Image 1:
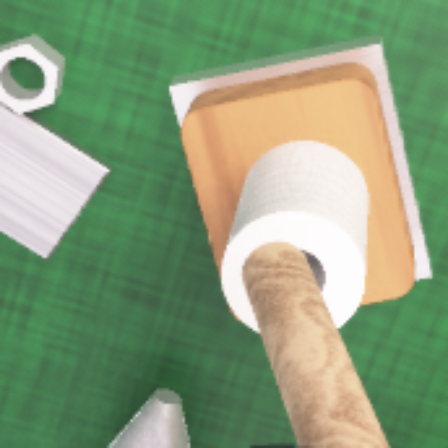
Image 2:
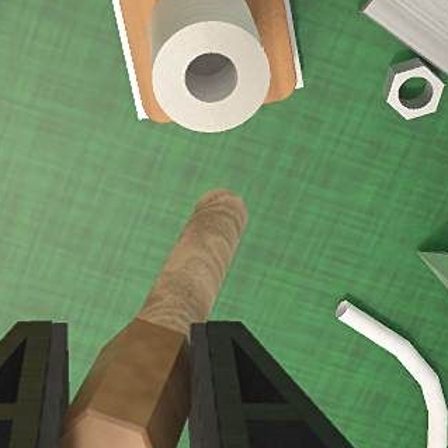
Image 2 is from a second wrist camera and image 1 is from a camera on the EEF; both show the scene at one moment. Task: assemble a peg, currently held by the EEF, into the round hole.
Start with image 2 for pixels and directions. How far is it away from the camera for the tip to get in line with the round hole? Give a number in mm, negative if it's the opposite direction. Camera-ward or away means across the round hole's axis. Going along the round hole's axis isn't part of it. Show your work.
Image 2: tip at (221, 213), round hole at (211, 77)
Image 1: tip at (274, 271), round hole at (293, 277)
Let g be the gap along the axis, d the offset away from image 2's camera, and s the offset to the right in image 2
s ≈ -2.9 mm
In image 2 it looks 24.8 mm out along the axis: 0.35 g + 0.94 d + 0.02 s = 24.8
In image 1 it looks -0.5 mm out along the axis: 0.44 g - 0.84 d + 0.32 s = -0.5
Solving: g = 30.1 mm, d = 15.2 mm
=> -15.2
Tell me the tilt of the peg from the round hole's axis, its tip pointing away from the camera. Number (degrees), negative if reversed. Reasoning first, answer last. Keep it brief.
Tip at (221, 213)
50 mm back along its center line: (156, 352)
If it were straight, that would be at (250, 379)
The difference has a component of 33.8 px towards the camera
At about 6.04 px/mm, that's 33.8 / 6.04 = 5.6 mm
Its tail end leans asin(5.6 / 50) = 6° that way, so its tip points away from the camera
=> +6
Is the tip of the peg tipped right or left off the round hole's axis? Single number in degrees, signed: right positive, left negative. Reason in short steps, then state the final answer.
Tip at (221, 213)
50 mm back along its center line: (156, 352)
If it were straight, that would be at (250, 379)
The difference has a component of 87.3 px left
At about 7.09 px/mm, that's 87.3 / 7.09 = 12.3 mm
Its tail end leans asin(12.3 / 50) = 14° that way, so its tip points right
=> +14
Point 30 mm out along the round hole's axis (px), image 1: (279, 367)
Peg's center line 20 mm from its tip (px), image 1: (303, 343)
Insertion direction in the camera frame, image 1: [0.00, -0.34, 0.94]
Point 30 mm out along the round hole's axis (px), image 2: (223, 135)
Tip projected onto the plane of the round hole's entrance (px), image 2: (210, 147)
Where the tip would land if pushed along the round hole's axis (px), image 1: (289, 192)
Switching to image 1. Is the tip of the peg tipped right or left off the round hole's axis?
Left
